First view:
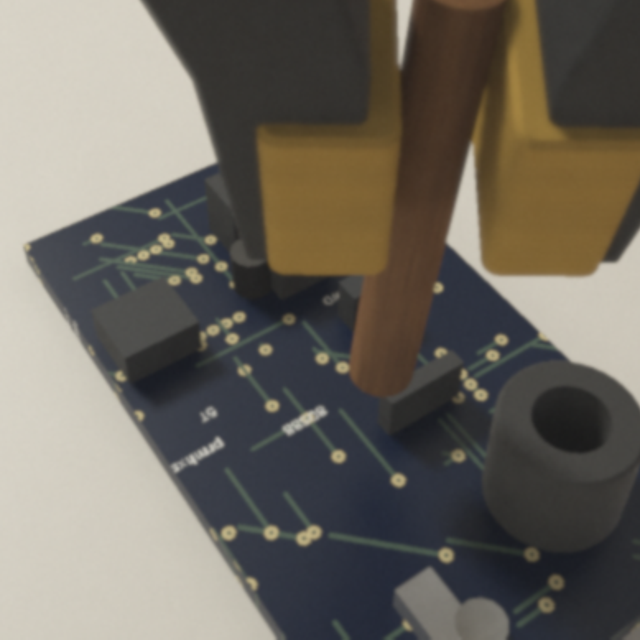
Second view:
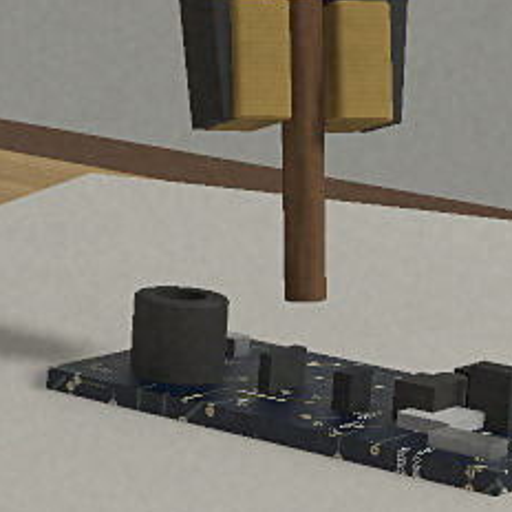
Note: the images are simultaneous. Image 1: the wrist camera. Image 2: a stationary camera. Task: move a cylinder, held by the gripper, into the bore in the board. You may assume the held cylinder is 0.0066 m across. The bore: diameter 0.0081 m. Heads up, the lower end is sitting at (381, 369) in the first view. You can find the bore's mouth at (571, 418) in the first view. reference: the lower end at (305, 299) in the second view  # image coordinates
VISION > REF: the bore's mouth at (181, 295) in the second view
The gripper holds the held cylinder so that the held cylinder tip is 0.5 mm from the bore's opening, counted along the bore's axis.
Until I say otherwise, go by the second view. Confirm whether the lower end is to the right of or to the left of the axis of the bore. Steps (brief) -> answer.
Lower end at (305, 299), bore at (181, 295)
Gap along the axis ≈ 0.5 mm
Pushed straight in, it lands at (305, 302)
Its miss has a component of 123.5 px to the right
Scale that way ≈ 6.33 px/mm
Offset = 123.5 / 6.33 = 19.5 mm
So: right
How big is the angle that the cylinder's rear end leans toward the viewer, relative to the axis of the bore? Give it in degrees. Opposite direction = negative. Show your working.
If it were straight, the cylinder would be seen about 79° from end-on
It's seen about 80° from end-on
Its rear end leans 80 - 79 = 1° away from the viewer, so its lower end points toward the viewer
So: -1
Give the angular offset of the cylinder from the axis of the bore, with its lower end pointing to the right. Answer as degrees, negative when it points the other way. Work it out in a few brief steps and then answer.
Lower end at (305, 299)
30 mm back along its center line: (302, 110)
If it were straight, that would be at (320, 110)
The difference has a component of 17.5 px to the left
At about 6.42 px/mm, that's 17.5 / 6.42 = 2.7 mm
Its rear end leans asin(2.7 / 30) = 5° that way, so its lower end points to the right
So: 5
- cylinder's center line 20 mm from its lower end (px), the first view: (408, 241)
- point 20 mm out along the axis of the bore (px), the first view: (609, 284)
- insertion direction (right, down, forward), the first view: [-0.02, 0.71, 0.70]
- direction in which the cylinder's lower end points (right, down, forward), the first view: [-0.09, 0.67, 0.73]
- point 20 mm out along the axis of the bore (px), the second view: (190, 170)
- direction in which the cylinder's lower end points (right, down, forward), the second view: [0.03, 0.99, 0.16]
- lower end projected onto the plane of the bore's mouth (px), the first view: (380, 372)
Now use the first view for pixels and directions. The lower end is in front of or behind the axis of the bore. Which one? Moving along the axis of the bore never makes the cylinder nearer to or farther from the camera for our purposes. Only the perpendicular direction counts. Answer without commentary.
behind
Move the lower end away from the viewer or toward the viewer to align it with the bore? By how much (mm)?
1.2 mm toward
